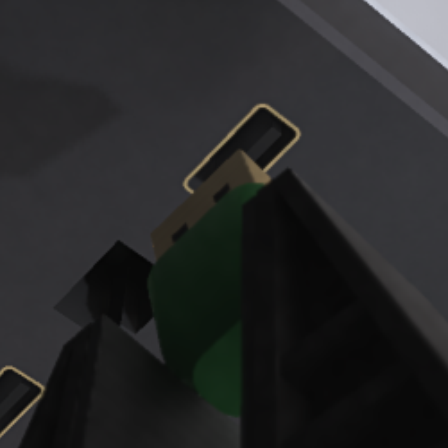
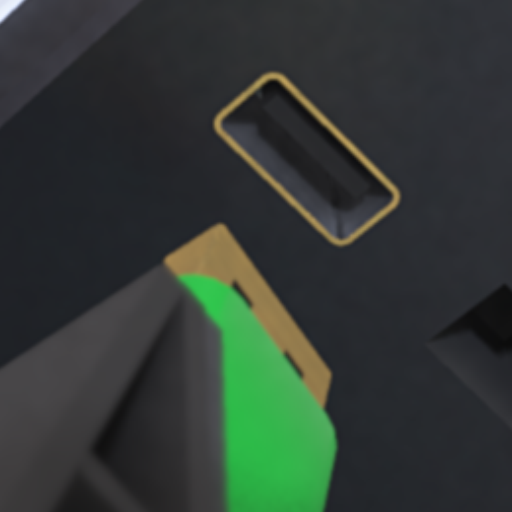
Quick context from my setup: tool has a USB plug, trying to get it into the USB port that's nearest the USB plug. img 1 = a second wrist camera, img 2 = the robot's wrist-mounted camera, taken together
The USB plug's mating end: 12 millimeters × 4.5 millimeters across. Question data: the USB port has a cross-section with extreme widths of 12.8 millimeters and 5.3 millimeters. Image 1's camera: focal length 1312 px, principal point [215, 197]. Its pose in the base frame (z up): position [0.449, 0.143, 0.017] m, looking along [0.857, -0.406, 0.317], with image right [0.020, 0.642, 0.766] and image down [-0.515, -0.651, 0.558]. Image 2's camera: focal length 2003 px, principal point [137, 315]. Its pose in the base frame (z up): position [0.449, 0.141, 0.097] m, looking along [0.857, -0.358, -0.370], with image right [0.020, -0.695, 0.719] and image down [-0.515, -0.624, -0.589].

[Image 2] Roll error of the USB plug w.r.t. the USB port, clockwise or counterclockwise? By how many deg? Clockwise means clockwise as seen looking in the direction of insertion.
Clockwise, 7 deg

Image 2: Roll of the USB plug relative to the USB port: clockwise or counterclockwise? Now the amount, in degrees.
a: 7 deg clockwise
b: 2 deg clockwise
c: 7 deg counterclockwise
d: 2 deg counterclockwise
a

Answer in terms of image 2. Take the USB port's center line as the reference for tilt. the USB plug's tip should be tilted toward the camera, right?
yes

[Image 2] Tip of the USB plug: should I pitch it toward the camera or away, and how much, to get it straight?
Toward, 11°

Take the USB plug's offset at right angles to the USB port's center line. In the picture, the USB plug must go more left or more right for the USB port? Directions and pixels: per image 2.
More right

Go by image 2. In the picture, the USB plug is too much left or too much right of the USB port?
Too much left

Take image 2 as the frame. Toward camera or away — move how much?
2.0 mm toward the camera.

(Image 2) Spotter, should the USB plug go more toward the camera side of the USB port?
Yes

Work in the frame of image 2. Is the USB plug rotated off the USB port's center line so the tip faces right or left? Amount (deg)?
Right, 8 deg

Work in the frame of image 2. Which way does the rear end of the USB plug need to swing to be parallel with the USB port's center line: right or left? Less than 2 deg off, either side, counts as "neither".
Right
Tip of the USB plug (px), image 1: [209, 206]
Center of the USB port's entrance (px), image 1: [241, 159]
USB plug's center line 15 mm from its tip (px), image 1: [232, 270]
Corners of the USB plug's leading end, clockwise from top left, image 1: [148, 234], [238, 147], [271, 178], [181, 263]
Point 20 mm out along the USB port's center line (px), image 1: [240, 263]
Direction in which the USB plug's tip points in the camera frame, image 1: [-0.13, -0.35, 0.93]
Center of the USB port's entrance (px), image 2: [307, 160]
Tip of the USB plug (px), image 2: [248, 316]
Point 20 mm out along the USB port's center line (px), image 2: [325, 311]
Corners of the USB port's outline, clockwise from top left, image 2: [215, 123], [273, 73], [398, 197], [340, 243]
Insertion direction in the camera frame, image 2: [0.02, -0.51, 0.86]
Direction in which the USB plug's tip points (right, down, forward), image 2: [0.18, -0.35, 0.92]
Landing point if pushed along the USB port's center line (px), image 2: [242, 193]
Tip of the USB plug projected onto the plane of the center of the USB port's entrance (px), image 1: [213, 124]
